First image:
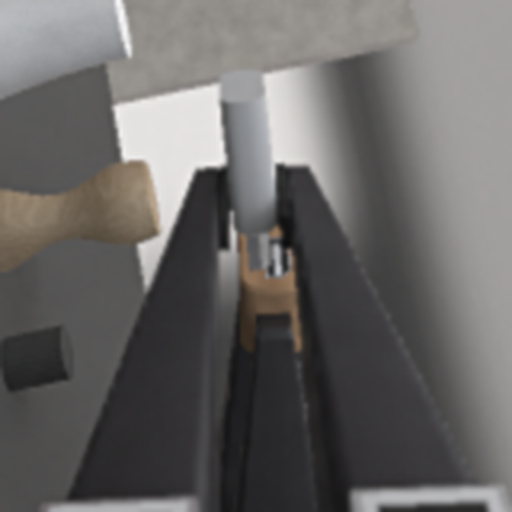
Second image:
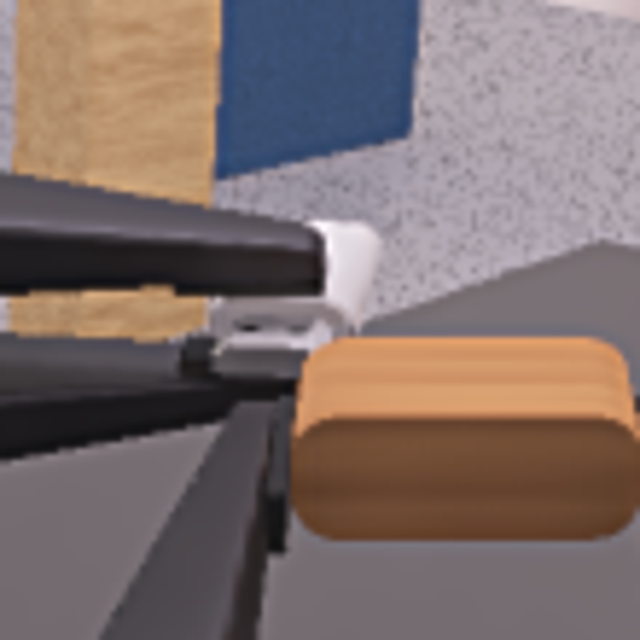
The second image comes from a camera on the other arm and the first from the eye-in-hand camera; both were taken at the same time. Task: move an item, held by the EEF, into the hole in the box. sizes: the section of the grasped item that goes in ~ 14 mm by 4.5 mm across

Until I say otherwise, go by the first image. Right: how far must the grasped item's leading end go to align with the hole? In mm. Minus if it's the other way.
3.8

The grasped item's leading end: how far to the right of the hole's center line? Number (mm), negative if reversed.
-3.8

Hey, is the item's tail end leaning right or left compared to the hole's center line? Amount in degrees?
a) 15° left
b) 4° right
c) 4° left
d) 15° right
c

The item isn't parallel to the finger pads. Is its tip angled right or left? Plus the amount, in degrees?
Right, 4°

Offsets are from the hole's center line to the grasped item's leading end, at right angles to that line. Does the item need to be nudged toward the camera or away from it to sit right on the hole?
Away from it

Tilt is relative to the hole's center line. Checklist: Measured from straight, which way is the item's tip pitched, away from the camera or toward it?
The tip is pitched 6° toward the camera.

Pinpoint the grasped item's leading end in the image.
(259, 253)

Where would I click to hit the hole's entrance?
(277, 256)

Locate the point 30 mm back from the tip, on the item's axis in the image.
(245, 118)

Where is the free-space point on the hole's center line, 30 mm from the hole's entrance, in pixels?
(276, 142)

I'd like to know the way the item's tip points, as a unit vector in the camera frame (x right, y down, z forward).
[0.09, 0.95, 0.29]

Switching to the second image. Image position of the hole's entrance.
(402, 385)

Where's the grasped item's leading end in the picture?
(267, 360)

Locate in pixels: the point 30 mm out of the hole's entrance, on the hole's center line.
(406, 269)

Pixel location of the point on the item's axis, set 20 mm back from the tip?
(297, 297)

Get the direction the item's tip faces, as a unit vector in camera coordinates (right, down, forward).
[-0.10, 0.33, -0.94]

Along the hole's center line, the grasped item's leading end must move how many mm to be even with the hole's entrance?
13.6 mm

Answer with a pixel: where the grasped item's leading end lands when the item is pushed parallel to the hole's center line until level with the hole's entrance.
(256, 419)

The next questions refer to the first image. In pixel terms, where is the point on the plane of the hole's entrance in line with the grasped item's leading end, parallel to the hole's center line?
(260, 306)

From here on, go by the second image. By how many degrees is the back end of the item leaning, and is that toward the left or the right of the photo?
7°, toward the right.
